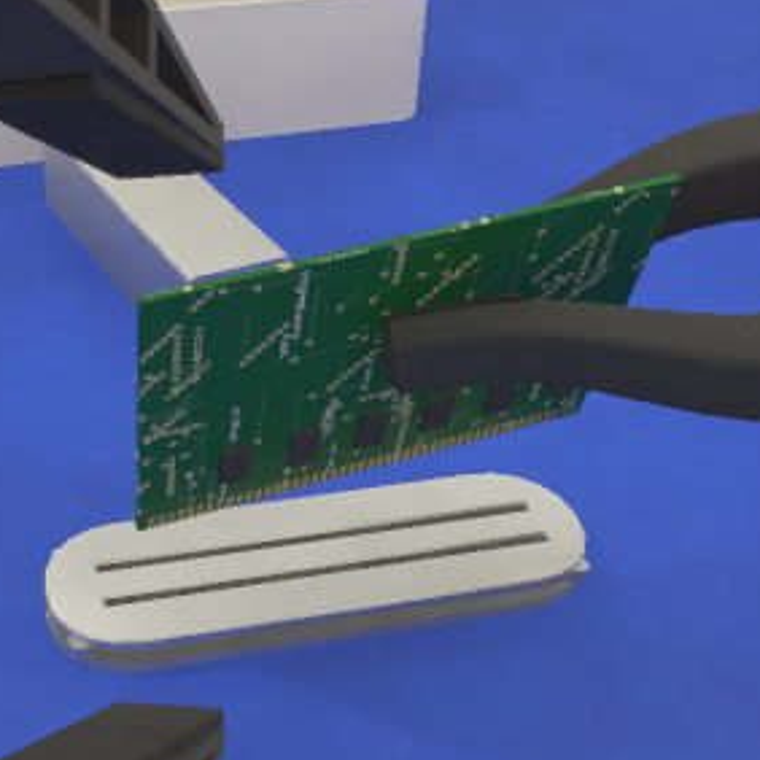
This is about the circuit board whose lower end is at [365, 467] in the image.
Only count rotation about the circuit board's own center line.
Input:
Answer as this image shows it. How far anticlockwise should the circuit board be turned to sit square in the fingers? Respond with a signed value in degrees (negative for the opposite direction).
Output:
-19
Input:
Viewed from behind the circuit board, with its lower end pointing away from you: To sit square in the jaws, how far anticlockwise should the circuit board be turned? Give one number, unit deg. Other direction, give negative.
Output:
-19
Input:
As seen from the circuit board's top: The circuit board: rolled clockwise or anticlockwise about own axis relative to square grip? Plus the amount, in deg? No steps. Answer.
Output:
19° anticlockwise
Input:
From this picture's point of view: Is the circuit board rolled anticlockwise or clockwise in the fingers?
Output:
anticlockwise
